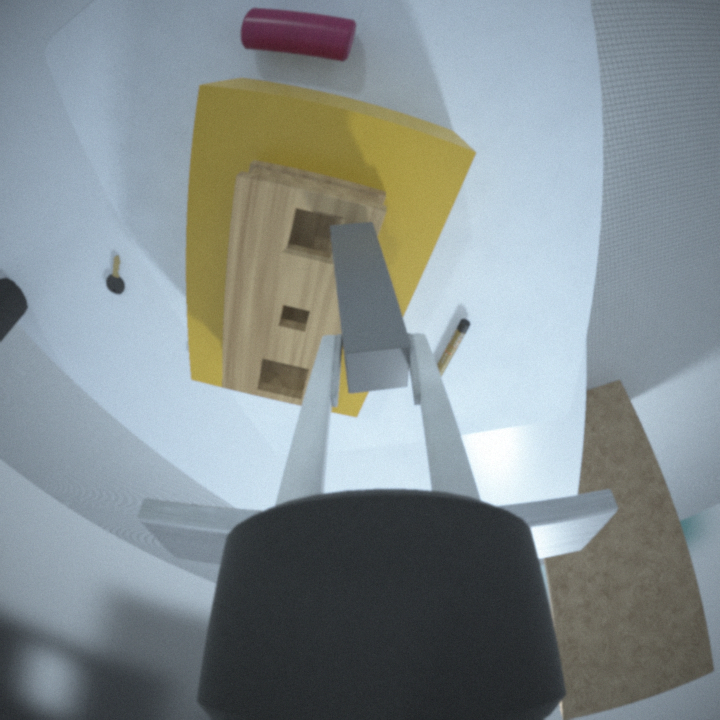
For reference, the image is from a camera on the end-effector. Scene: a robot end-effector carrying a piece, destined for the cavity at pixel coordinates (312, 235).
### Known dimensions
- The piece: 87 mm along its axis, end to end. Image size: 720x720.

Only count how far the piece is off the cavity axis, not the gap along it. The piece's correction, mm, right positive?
-20 mm

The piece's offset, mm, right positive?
20 mm

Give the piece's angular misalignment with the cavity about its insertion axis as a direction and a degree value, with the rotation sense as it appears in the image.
anticlockwise 18 deg

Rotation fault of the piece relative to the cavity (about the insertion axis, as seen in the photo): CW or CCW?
CCW

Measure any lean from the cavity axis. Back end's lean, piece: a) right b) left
a
